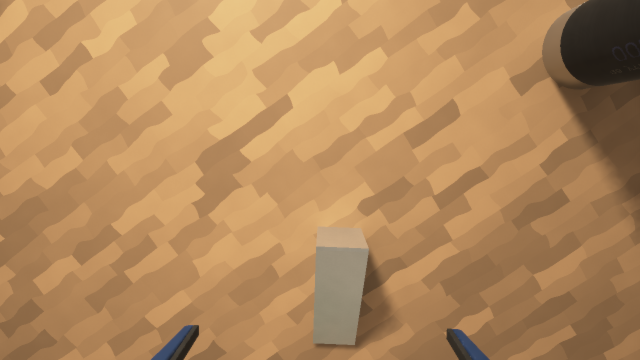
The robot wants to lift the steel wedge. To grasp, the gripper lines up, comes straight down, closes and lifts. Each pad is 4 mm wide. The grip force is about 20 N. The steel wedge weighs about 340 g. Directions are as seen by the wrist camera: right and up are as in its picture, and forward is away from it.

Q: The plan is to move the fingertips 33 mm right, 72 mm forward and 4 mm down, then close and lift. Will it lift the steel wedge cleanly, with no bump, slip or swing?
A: Yes

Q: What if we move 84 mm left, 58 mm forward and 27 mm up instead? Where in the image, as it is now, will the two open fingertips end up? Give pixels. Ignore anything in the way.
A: (86, 232) and (253, 234)

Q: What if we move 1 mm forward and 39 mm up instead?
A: (200, 224) and (445, 227)

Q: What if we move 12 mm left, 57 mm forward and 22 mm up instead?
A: (215, 243) and (384, 245)
